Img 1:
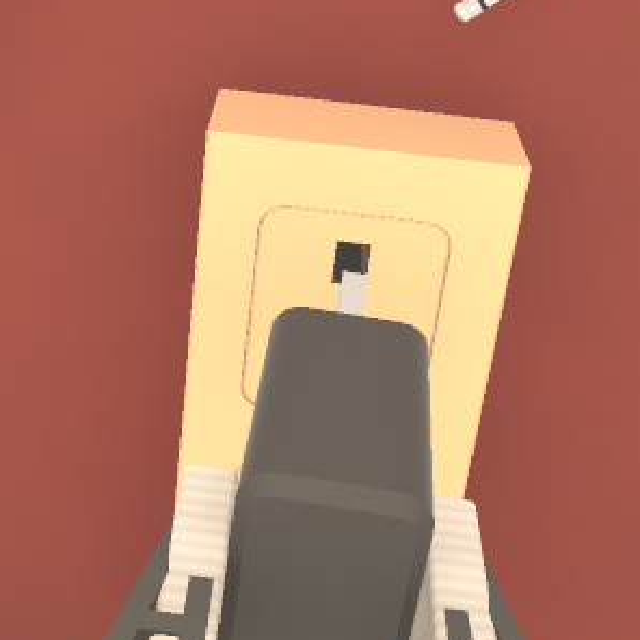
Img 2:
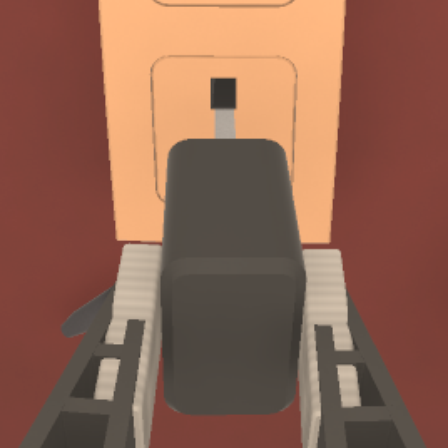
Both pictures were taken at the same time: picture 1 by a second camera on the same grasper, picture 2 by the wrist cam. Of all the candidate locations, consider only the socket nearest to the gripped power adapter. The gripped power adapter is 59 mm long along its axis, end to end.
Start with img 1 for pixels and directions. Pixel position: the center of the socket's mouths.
(342, 319)
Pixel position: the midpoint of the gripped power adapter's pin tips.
(342, 345)
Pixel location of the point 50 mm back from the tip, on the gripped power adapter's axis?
(322, 559)
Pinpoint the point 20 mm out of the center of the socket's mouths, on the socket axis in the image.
(342, 383)
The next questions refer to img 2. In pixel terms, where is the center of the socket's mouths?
(223, 135)
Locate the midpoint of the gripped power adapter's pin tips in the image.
(223, 163)
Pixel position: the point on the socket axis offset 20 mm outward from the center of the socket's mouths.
(221, 183)
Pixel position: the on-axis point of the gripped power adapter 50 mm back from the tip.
(230, 313)
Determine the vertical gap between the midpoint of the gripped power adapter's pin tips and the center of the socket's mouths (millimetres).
10.5 mm
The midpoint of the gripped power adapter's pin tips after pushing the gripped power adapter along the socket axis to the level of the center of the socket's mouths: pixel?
(224, 139)
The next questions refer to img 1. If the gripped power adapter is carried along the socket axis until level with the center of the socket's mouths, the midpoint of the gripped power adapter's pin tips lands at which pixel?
(342, 313)
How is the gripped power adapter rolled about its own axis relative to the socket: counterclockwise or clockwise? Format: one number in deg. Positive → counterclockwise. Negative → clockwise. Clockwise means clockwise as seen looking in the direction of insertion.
-1
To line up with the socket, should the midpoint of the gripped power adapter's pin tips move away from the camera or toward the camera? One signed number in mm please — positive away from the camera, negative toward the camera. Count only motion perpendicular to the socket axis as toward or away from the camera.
+1.2
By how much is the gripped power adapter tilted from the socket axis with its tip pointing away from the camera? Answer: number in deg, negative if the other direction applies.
-1
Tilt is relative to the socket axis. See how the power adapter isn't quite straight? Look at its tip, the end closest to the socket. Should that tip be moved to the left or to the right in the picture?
Left
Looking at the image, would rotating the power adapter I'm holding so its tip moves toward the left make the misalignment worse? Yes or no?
No
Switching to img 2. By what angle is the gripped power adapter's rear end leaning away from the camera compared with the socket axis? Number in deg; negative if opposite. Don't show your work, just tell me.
-1
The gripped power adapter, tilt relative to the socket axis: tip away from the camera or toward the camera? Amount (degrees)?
Away, 1°
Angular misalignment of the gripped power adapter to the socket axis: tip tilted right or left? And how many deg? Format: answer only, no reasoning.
Left, 3°
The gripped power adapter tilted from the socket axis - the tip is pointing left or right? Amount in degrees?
Left, 3°
